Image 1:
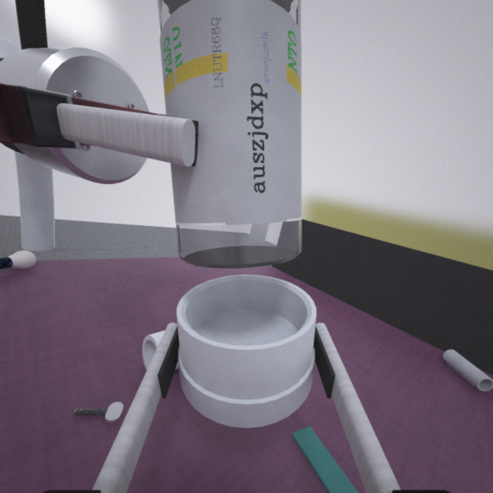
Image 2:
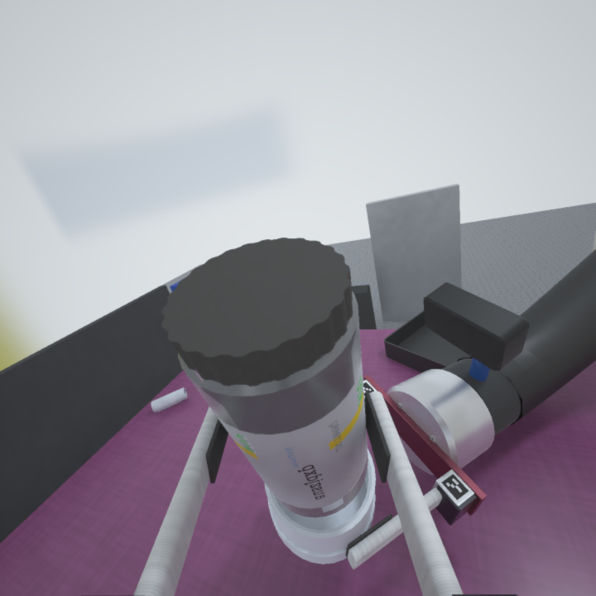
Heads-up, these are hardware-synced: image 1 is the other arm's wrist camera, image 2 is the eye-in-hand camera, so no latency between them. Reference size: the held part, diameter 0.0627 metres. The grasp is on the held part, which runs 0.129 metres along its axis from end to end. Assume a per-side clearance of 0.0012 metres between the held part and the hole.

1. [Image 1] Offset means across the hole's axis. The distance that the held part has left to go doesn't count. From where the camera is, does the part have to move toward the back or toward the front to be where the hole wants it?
front
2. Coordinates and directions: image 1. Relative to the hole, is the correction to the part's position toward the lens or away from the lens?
Toward the lens
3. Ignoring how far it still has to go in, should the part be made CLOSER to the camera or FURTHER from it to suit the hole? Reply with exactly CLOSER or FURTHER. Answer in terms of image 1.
CLOSER
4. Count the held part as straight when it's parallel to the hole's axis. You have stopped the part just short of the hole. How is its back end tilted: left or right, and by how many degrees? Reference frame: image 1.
Left, 2°
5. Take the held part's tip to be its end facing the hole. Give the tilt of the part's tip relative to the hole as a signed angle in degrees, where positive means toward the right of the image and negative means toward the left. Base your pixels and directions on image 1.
+2°
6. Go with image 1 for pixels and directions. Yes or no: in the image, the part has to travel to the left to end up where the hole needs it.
No
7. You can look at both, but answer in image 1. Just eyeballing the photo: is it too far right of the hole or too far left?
It's too far left.
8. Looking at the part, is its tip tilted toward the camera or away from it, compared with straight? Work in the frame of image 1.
toward
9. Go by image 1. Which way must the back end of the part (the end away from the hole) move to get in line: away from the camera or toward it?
Toward it
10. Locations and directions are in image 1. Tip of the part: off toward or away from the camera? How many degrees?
Toward, 8°
